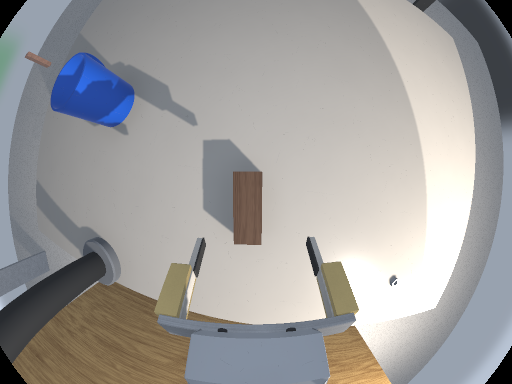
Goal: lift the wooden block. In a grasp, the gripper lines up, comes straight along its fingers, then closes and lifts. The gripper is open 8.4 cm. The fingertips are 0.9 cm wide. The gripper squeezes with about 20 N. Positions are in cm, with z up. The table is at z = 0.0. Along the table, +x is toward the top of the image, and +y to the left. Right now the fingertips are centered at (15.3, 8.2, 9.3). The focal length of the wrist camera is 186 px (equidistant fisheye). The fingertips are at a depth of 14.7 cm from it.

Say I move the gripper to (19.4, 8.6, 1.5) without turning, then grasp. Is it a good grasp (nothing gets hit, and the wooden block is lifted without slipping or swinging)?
Yes.

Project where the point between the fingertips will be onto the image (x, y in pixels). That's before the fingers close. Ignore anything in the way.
(251, 186)

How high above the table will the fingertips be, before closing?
1.5 cm
